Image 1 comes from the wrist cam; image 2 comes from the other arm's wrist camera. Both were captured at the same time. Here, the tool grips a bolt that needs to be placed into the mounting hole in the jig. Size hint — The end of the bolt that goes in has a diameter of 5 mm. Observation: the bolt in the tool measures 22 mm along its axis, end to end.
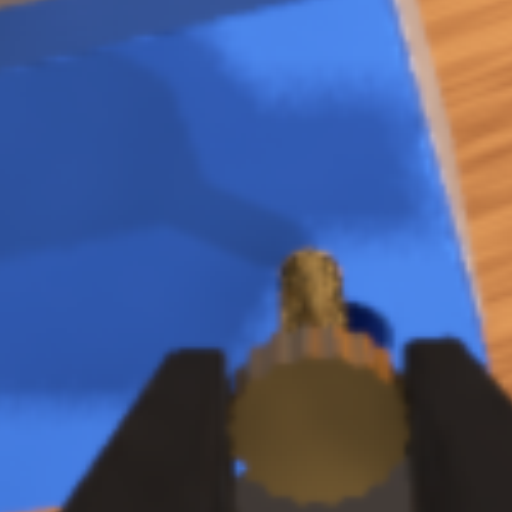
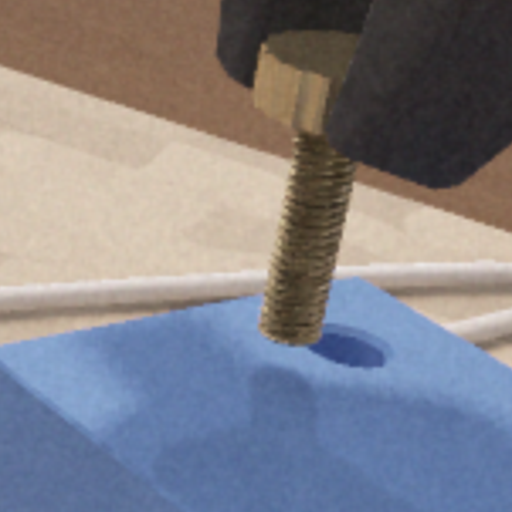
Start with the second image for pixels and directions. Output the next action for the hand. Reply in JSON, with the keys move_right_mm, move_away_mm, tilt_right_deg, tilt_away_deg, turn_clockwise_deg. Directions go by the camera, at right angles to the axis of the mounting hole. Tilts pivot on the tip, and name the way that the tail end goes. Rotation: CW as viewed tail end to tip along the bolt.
{"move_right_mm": 4.7, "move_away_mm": 6.9, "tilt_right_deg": 3, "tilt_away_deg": 0, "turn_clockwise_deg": 0}
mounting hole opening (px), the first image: [347, 339]
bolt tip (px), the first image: [310, 275]
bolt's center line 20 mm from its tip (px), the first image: [318, 415]
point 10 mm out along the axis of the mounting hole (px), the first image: [350, 409]
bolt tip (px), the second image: [288, 333]
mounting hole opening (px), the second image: [348, 345]
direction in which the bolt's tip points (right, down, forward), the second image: [-0.08, 0.85, 0.52]
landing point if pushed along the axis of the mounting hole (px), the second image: [279, 366]
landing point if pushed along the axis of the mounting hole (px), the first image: [310, 256]
